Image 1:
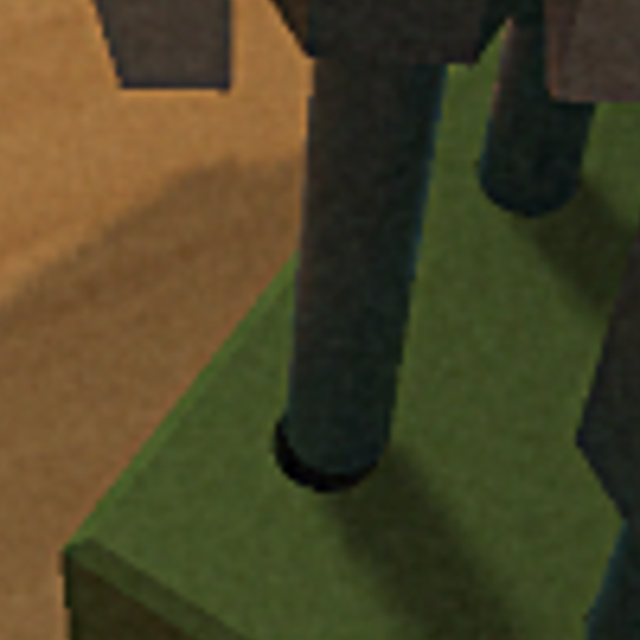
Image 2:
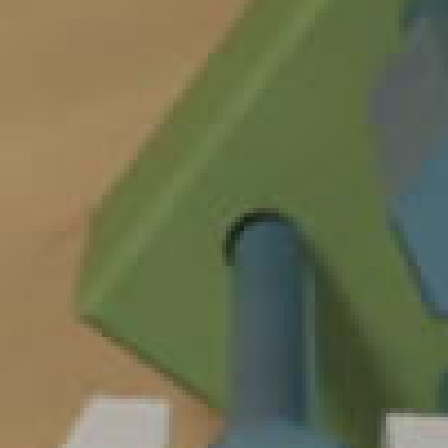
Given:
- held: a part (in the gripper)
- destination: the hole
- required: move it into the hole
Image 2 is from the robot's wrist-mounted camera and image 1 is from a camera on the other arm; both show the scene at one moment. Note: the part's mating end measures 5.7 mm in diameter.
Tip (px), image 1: x=337, y=425
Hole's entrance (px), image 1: x=326, y=443
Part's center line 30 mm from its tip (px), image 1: x=372, y=121
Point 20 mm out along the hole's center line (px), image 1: x=348, y=252
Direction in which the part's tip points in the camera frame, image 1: [0.02, 0.47, 0.88]
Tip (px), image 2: x=272, y=255
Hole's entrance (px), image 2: x=264, y=248
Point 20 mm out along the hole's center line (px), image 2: x=265, y=347
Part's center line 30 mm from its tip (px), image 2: x=271, y=426
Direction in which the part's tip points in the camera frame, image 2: [0.05, -0.35, 0.94]
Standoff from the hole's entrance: 1.9 mm
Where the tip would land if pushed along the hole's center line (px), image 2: x=271, y=247
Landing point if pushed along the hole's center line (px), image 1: x=336, y=441
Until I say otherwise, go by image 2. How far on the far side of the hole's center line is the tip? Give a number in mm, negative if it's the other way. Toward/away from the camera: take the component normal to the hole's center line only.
-0.1
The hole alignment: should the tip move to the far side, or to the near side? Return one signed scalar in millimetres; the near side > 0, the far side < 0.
-0.1
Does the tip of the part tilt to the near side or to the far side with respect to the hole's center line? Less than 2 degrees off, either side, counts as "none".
none
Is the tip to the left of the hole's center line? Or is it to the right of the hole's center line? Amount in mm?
Right, 0.5 mm
